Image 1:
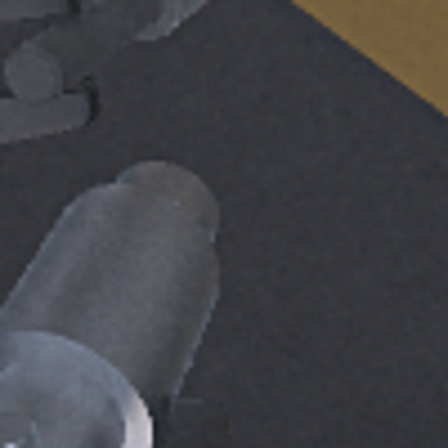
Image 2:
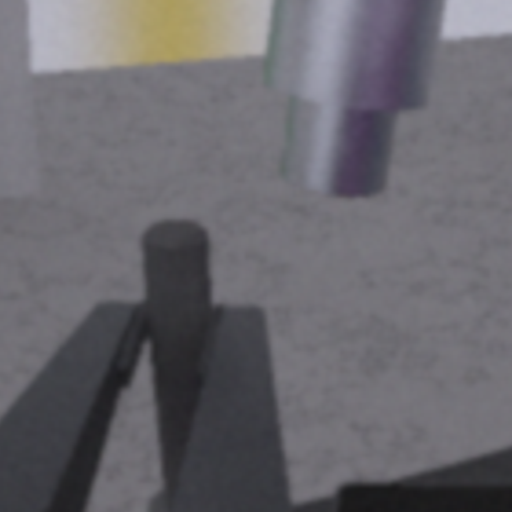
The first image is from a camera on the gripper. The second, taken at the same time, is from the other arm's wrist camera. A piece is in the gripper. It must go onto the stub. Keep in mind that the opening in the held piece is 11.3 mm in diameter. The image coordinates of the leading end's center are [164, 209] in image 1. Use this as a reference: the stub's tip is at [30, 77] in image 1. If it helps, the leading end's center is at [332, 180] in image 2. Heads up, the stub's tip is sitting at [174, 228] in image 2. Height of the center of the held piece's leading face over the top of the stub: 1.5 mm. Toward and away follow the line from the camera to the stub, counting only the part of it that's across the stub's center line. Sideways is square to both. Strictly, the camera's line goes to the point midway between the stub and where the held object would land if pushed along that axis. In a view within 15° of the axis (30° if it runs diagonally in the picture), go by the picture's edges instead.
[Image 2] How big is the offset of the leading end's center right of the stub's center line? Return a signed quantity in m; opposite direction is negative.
+0.026
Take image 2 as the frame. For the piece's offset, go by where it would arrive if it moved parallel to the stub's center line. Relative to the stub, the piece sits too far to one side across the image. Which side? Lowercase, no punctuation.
right
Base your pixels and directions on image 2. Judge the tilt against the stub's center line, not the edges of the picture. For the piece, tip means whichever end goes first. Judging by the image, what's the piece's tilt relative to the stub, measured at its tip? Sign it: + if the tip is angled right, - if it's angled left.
-9°
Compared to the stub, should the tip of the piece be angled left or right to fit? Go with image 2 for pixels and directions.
Right.
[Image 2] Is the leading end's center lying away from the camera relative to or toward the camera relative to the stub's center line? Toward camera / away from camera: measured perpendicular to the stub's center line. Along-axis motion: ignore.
Away
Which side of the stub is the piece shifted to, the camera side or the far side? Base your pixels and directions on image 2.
The far side, 17 mm.
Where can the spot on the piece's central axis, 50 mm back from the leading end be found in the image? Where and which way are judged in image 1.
[61, 407]
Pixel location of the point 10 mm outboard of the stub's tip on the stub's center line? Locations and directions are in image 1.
[3, 96]
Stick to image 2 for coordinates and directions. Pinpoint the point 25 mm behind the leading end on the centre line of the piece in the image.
[354, 34]
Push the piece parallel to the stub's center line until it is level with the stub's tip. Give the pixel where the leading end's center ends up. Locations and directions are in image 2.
[332, 188]
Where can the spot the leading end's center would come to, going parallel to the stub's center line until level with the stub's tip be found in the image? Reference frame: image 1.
[167, 206]
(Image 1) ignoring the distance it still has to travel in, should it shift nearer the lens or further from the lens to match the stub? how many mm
further from the lens, 3 mm
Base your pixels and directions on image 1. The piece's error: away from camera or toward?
Toward the camera.
